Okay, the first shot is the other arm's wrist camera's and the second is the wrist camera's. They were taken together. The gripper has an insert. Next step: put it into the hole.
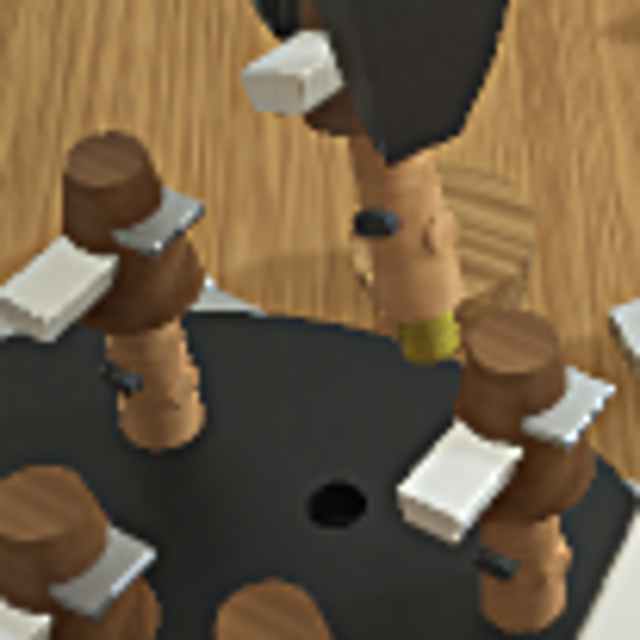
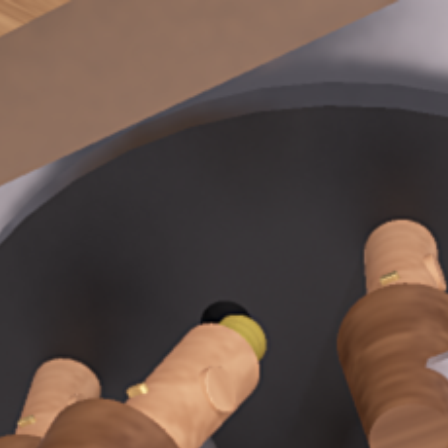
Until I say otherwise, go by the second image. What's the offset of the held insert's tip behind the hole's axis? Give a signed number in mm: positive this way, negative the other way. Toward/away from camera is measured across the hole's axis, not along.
-14
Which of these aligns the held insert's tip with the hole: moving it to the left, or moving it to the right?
Left
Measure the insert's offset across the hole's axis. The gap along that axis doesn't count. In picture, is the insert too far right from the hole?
Yes
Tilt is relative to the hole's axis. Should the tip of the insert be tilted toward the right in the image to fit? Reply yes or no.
no
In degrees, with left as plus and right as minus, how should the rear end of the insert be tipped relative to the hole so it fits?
-19°
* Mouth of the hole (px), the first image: [336, 505]
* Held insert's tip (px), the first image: [431, 349]
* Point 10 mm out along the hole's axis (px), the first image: [330, 458]
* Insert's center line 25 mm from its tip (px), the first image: [395, 176]
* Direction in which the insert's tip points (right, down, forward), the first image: [0.13, 0.88, 0.46]
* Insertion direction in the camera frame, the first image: [-0.03, 0.70, 0.71]
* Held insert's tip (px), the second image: [242, 338]
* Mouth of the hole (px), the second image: [226, 323]
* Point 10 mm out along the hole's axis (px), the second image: [220, 355]
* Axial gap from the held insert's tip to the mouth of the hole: 28 mm
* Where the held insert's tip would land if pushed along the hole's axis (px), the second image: [256, 246]
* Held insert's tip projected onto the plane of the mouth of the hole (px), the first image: [441, 487]
